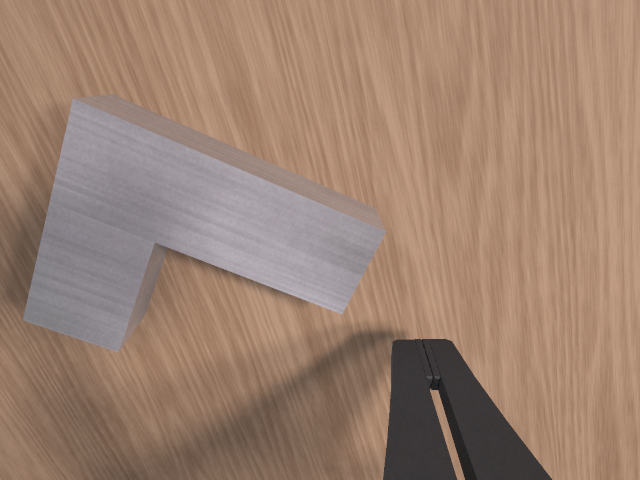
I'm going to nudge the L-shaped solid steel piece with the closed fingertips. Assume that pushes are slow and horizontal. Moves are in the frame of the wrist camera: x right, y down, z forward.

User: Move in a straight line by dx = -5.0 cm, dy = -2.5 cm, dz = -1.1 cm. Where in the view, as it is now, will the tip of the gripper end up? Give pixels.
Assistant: (248, 262)

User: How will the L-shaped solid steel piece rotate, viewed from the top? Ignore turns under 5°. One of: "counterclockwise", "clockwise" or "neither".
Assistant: neither
